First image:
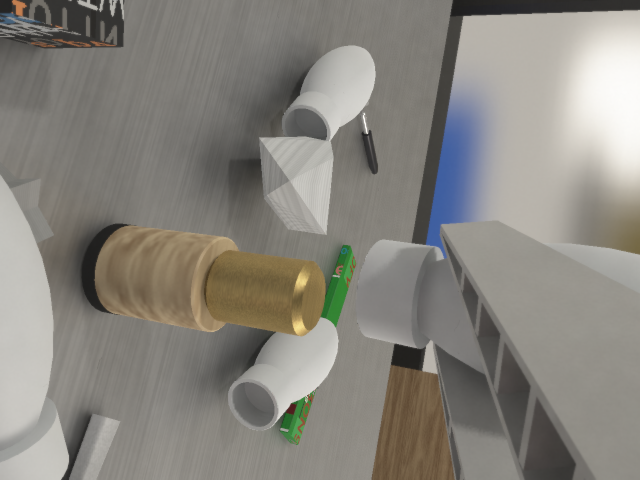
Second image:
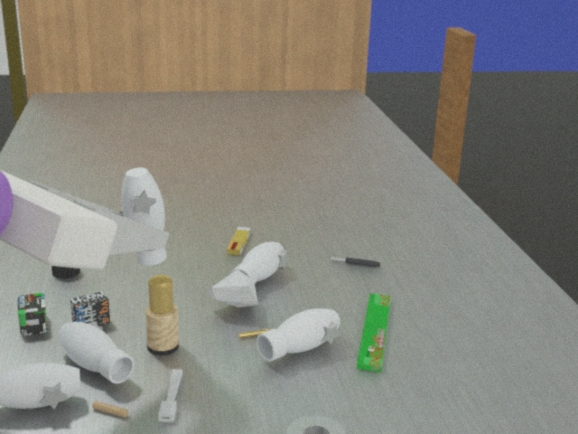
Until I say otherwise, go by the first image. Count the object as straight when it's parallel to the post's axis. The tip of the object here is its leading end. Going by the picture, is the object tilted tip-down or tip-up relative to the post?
tip-up
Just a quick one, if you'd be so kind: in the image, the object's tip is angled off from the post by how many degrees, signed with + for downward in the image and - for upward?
-1.9°
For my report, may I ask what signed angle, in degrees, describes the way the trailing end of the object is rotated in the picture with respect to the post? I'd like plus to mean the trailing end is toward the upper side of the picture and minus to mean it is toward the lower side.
-1.9°
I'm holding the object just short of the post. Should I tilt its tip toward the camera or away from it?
Toward the camera.
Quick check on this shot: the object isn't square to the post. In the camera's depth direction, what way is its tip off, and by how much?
Away from the camera, 6.7°
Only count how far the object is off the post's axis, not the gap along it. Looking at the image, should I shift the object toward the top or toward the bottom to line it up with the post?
Shift it toward the bottom of the image.
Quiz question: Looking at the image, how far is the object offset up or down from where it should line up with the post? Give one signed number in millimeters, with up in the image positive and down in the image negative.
+5.5 mm
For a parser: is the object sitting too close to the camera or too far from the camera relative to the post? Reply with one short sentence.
It is too close to the camera.
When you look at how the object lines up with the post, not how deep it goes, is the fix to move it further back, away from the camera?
Yes
